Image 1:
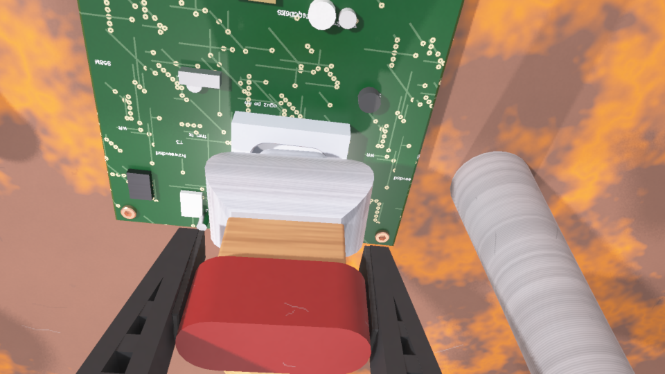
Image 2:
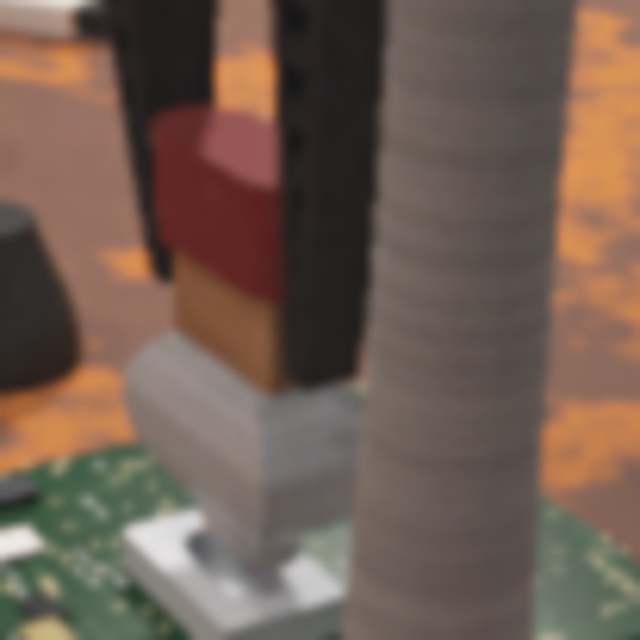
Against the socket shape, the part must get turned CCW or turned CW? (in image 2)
CW
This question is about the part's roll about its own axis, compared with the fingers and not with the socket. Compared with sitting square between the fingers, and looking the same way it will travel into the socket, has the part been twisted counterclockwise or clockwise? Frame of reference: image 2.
counterclockwise
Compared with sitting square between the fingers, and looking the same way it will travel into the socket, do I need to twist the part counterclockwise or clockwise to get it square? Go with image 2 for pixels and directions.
clockwise
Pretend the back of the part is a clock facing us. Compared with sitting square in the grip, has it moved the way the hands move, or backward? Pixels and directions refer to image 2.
It has moved backward, 3°.
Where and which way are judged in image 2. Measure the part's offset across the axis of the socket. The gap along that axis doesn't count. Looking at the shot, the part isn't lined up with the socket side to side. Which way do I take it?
Left
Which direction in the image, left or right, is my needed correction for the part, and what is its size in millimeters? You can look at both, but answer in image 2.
Left, 2.7 mm
